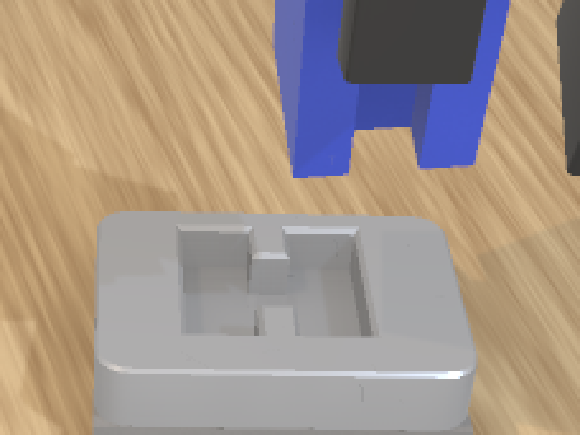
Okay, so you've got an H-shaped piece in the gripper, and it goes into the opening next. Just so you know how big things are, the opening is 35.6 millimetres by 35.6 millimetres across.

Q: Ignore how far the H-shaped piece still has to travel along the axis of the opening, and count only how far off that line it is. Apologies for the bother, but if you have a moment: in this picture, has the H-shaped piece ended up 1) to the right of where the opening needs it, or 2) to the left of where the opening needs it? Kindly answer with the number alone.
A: 1
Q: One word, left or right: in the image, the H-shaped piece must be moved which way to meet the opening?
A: left
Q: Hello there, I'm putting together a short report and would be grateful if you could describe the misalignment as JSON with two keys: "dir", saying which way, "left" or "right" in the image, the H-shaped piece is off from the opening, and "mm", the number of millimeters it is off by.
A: {"dir": "right", "mm": 14.2}
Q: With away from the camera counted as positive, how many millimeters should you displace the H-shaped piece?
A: 6.5 mm
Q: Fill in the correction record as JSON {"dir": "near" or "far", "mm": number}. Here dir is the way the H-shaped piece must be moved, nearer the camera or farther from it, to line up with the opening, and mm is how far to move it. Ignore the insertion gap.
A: {"dir": "far", "mm": 6.5}
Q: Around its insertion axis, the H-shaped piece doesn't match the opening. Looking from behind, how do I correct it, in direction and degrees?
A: Clockwise by 3.3°
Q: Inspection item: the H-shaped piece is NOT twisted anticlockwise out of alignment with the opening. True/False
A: False
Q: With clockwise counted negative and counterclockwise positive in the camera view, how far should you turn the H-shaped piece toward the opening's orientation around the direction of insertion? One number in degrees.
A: -3.3°
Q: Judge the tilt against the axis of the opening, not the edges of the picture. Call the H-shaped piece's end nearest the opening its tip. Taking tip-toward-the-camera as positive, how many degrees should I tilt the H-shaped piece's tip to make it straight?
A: 19.2 degrees
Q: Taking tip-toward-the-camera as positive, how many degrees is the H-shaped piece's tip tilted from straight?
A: -19.2 degrees
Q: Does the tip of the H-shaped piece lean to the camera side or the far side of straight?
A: It leans to the far side, by 19.2°.
